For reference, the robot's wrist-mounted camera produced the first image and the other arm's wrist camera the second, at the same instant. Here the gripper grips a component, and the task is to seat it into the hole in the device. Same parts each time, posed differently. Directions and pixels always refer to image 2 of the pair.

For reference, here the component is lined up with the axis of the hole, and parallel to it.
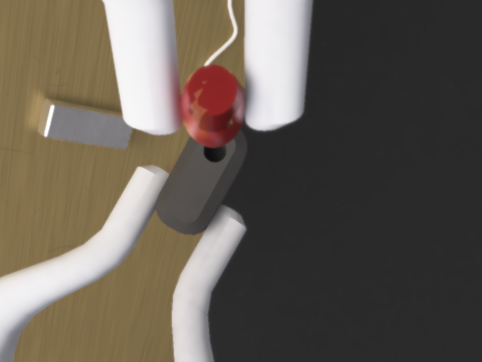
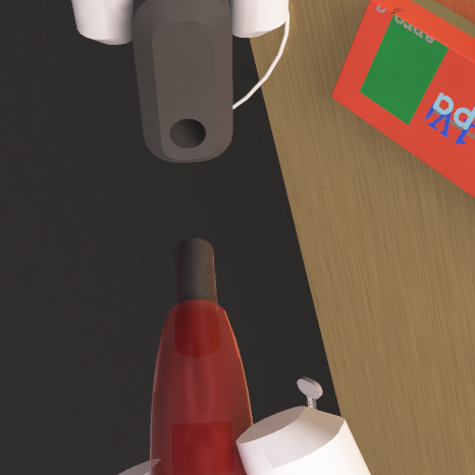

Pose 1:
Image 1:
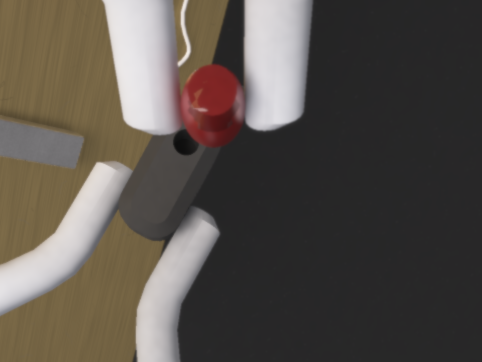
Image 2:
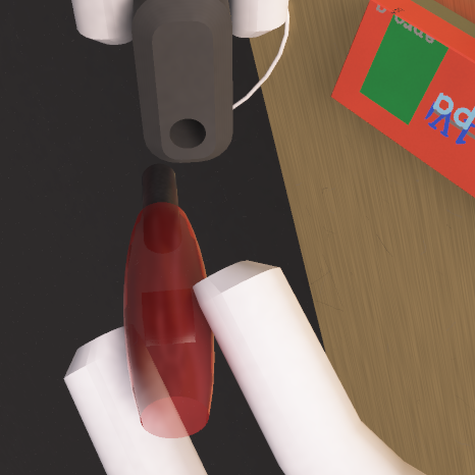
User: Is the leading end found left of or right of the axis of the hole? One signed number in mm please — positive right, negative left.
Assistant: -4

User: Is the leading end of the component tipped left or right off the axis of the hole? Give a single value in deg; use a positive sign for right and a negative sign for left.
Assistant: -2

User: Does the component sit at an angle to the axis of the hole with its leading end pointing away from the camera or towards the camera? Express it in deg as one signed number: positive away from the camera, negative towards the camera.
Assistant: 5
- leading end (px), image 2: (158, 177)
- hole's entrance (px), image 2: (187, 133)

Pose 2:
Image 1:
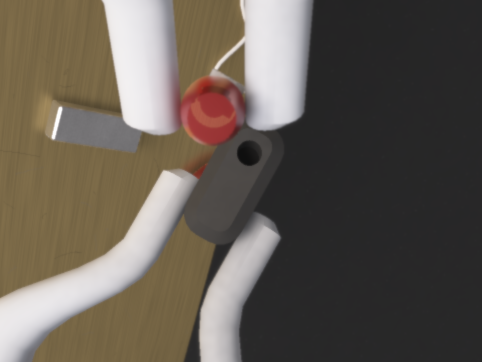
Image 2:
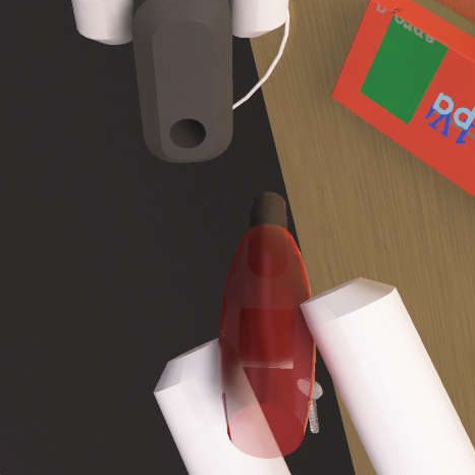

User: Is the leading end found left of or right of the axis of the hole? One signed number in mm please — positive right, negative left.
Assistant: 9

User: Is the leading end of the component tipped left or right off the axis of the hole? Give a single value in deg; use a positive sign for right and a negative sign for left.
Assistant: 6

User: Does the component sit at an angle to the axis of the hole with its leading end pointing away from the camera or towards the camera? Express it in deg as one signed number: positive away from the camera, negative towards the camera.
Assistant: 14
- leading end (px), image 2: (268, 206)
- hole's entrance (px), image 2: (187, 133)
